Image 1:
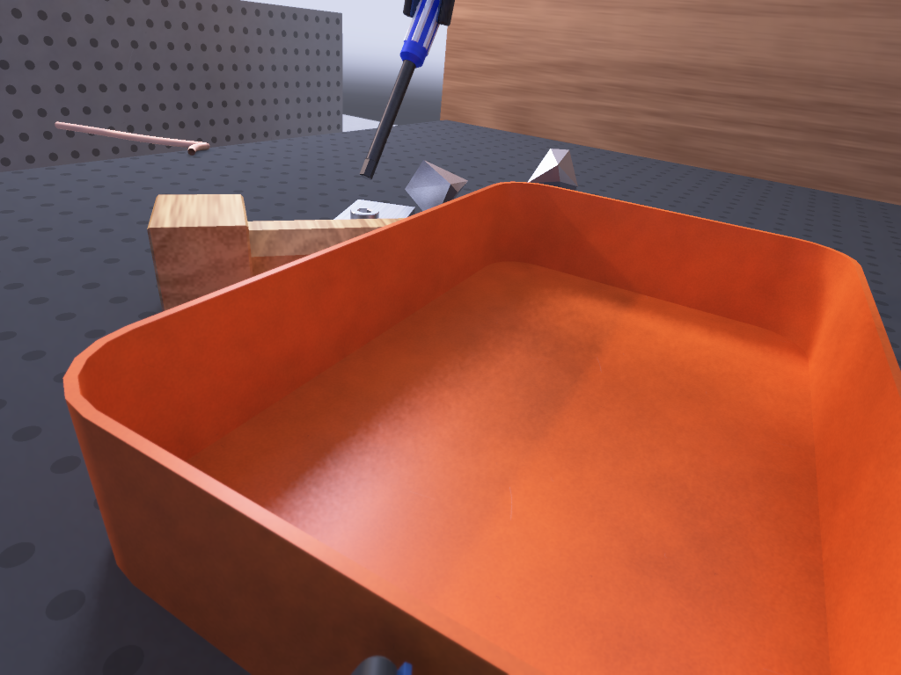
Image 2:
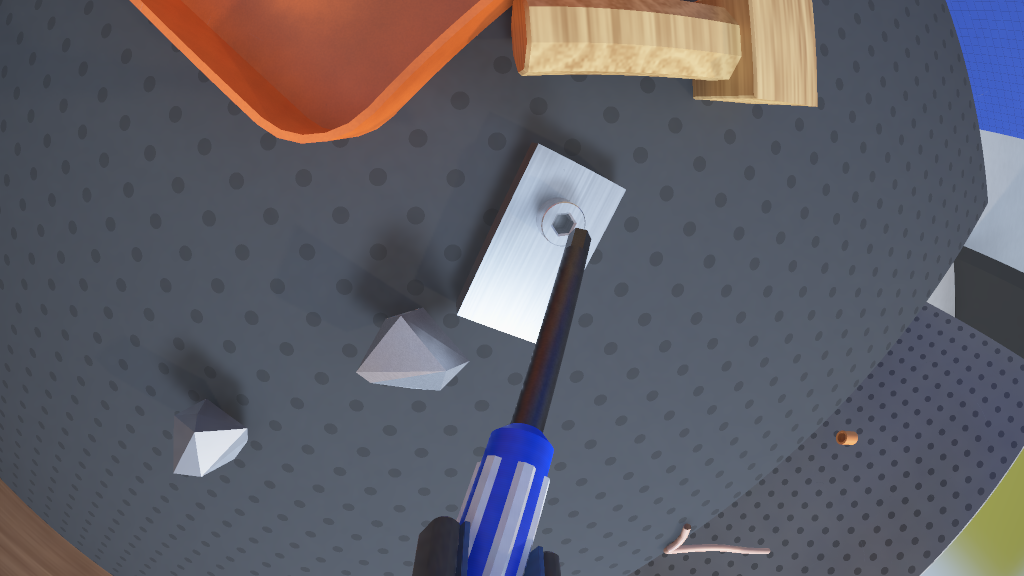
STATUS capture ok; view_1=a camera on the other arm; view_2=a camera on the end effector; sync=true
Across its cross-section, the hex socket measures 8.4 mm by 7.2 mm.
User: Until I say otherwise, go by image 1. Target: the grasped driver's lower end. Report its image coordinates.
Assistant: (365, 177)

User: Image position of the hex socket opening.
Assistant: (364, 210)

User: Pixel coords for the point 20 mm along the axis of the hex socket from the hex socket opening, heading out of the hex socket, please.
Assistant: (365, 176)

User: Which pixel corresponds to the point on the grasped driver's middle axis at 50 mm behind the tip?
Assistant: (396, 98)

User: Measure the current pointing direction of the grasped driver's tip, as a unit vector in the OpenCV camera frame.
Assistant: [-0.35, 0.94, -0.04]

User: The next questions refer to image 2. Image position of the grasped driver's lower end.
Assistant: (580, 235)

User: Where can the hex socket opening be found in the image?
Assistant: (563, 224)

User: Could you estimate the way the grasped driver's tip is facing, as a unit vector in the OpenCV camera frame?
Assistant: [0.27, -0.69, 0.67]

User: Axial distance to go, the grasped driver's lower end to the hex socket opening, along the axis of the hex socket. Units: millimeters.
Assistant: 19.5 mm

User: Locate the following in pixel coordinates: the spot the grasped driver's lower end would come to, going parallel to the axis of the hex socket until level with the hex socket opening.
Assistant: (564, 222)

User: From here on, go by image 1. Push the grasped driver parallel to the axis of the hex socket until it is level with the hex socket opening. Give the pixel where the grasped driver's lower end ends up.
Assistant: (364, 210)

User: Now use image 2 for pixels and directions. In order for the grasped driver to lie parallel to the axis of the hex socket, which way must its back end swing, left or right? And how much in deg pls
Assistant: Right, 24°

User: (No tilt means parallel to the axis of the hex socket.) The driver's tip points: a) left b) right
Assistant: b

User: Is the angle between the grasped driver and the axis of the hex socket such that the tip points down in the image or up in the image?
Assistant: Up

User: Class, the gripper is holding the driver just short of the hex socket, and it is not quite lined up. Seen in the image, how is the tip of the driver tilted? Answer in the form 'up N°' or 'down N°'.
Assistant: up 23°

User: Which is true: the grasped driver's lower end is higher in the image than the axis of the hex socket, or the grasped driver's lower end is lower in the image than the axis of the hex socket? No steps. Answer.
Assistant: Higher
